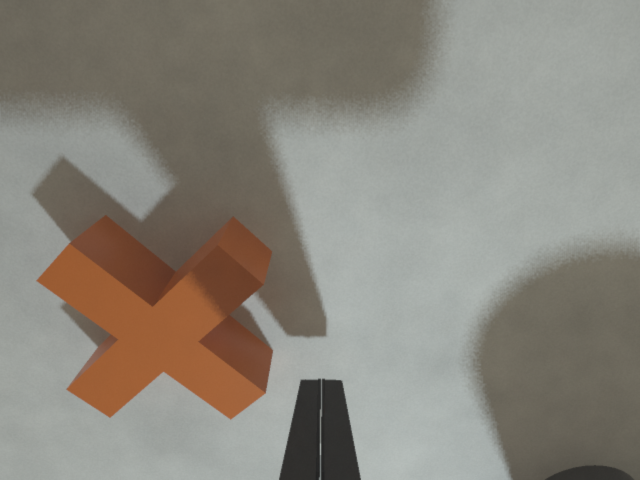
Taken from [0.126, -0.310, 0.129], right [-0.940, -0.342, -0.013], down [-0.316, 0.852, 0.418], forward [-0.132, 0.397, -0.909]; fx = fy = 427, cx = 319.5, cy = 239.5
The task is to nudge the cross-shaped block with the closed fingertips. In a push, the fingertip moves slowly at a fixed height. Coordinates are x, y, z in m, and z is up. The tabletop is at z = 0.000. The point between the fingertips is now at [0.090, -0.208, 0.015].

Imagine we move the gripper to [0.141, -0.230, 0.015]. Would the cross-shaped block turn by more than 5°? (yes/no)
yes
